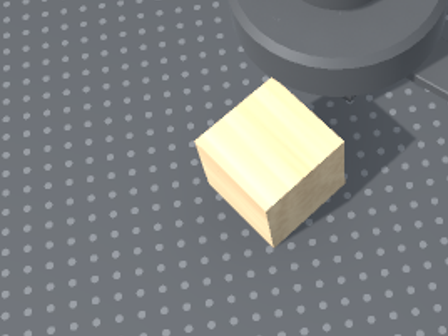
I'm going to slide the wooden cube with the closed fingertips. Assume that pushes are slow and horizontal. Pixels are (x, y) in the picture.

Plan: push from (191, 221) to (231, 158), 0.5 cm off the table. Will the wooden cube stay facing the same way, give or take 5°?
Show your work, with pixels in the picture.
In the picture, it goes mostly up.
The center of mass is at (273, 163). Projected to the push's height, it's at (275, 178).
The push's line passes left of the center of mass.
Pushing up, left of the center of mass, turns it clockwise.
Answer: No
